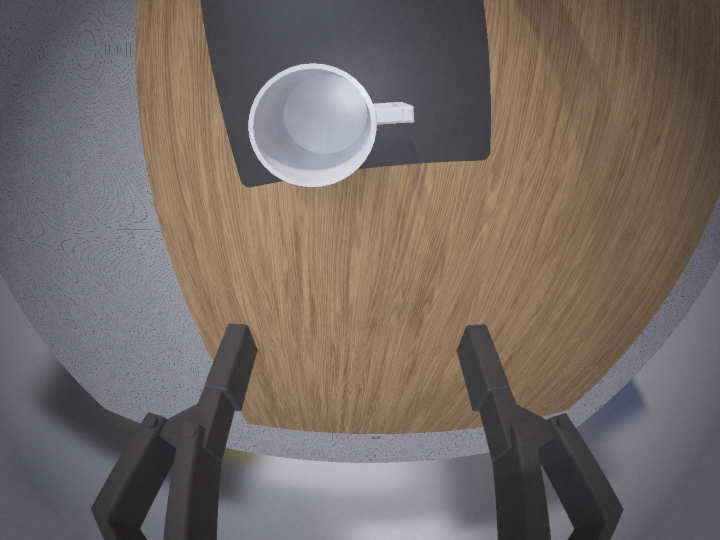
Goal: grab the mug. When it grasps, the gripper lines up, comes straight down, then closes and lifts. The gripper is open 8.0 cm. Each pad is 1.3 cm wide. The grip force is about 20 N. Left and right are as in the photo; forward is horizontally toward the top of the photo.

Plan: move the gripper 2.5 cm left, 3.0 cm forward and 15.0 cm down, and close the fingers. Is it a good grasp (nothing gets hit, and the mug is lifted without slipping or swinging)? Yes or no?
No
